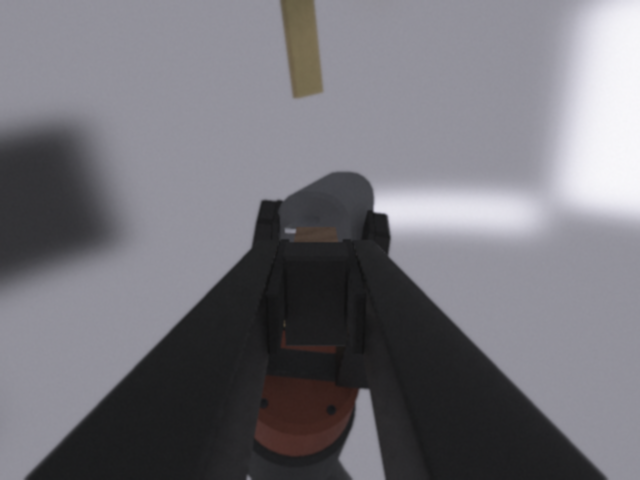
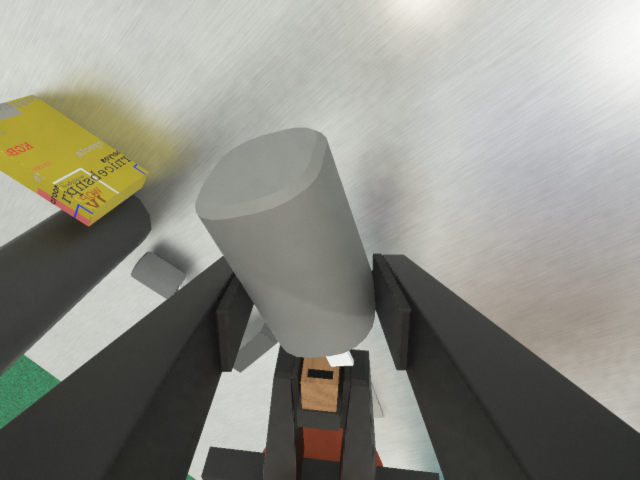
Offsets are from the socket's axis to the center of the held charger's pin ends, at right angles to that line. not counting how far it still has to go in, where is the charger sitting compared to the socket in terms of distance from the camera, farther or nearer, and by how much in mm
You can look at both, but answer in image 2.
nearer, 1 mm
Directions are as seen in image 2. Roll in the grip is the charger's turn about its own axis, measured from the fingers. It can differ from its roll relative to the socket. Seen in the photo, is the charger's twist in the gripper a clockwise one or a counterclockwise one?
It's a clockwise twist.
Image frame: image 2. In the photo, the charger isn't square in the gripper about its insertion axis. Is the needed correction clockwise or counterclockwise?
Counterclockwise
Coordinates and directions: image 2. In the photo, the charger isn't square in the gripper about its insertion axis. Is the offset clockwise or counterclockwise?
Clockwise
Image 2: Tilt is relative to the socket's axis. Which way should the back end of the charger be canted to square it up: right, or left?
It should be canted right.
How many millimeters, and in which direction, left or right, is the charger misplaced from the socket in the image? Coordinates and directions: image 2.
6 mm, right
